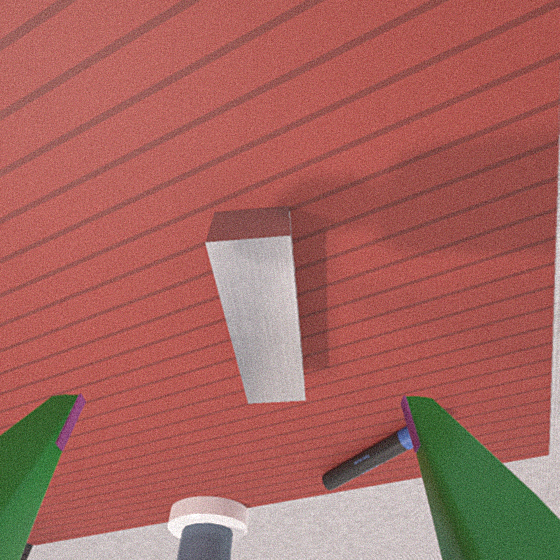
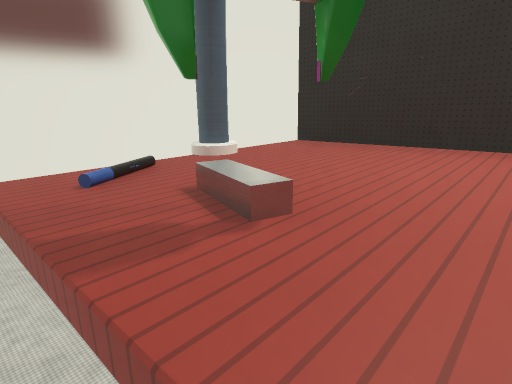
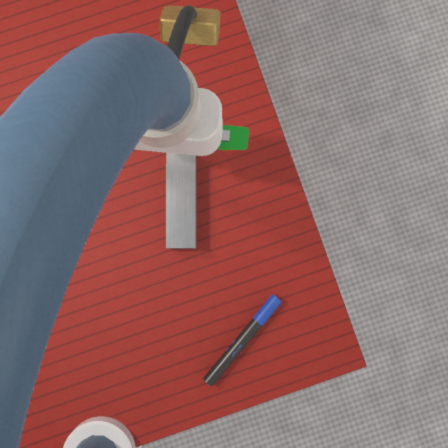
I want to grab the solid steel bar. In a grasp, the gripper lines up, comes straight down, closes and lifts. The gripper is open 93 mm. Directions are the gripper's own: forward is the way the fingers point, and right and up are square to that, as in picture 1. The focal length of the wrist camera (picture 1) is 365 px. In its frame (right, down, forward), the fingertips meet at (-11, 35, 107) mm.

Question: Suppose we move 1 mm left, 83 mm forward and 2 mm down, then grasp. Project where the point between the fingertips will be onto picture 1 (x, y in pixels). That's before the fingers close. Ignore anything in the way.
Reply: (254, 245)

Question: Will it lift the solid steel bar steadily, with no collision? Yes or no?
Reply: No

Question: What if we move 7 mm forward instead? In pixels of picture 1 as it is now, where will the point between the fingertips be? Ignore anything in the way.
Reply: (244, 378)

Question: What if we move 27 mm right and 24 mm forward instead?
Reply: (327, 336)
